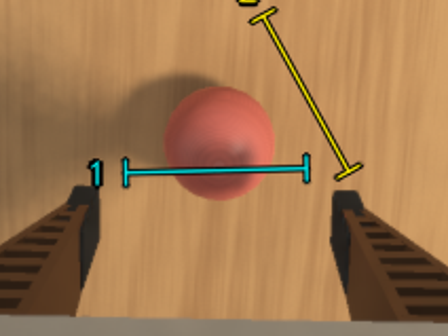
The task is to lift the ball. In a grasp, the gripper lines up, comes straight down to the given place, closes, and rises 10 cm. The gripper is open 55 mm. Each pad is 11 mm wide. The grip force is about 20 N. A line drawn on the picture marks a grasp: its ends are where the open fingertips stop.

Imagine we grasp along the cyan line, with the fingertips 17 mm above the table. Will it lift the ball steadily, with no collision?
Yes.
